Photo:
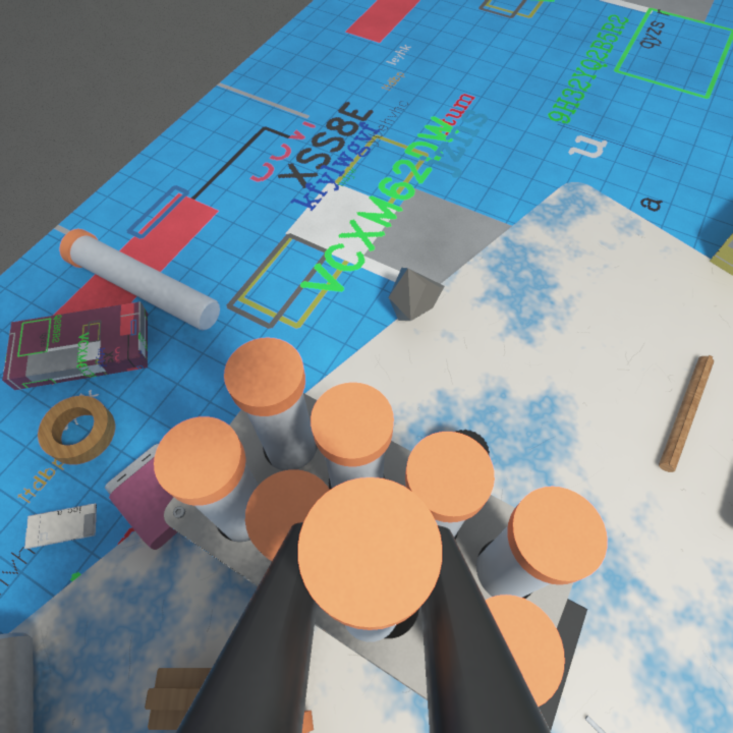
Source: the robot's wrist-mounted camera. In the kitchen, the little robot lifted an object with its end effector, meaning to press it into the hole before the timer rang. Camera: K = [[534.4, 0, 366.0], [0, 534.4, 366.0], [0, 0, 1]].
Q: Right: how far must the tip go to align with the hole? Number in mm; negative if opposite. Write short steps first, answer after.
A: Tip at [369, 609], hole at [387, 603]
Gap along the axis ≈ 0.2 mm
Pushed straight in, it lands at [369, 609]
Its miss has a component of 18.0 px left
Scale that way ≈ 3.04 px/mm
Offset = 18.0 / 3.04 = 5.9 mm
=> 5.9
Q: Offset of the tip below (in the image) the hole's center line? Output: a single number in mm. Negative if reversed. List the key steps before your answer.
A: Tip at [369, 609], hole at [387, 603]
Gap along the axis ≈ 0.2 mm
Pushed straight in, it lands at [369, 609]
Its miss has a component of 6.4 px down in the image
Scale that way ≈ 3.32 px/mm
Offset = 6.4 / 3.32 = 1.9 mm
=> 1.9
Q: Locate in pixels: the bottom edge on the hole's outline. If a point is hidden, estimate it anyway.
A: [388, 638]
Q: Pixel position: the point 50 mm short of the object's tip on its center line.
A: [369, 590]
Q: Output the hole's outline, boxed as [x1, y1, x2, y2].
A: [356, 570, 419, 638]
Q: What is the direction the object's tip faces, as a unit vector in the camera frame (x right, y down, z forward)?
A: [0.01, 0.49, 0.87]
